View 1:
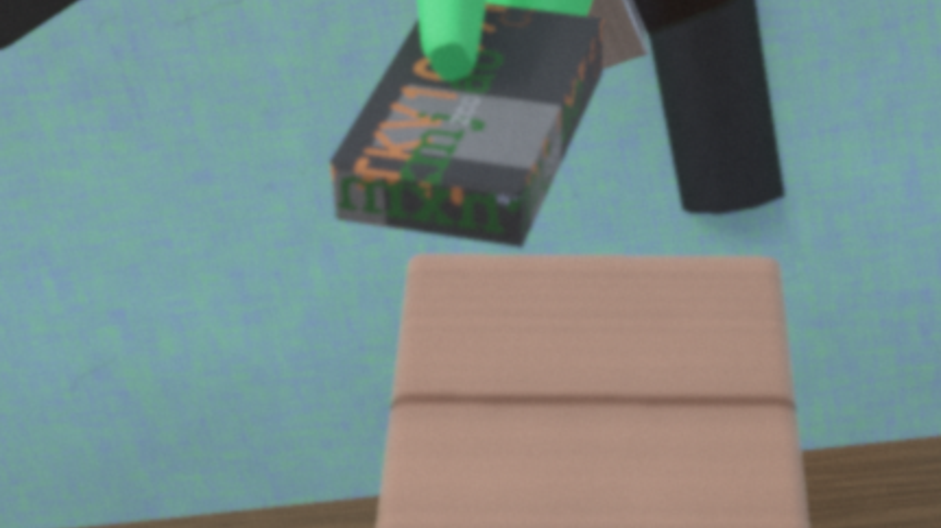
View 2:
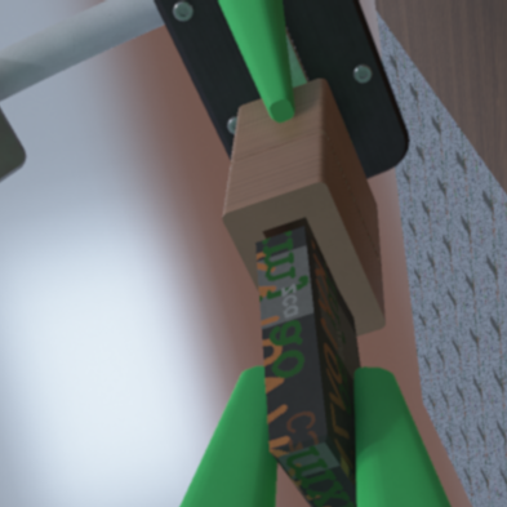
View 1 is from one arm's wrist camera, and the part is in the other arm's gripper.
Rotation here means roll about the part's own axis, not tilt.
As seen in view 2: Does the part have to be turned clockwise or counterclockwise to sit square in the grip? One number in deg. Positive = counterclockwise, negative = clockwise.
-21
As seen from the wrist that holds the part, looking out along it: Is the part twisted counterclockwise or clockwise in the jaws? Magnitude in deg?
counterclockwise, 21°
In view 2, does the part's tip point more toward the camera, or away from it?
away
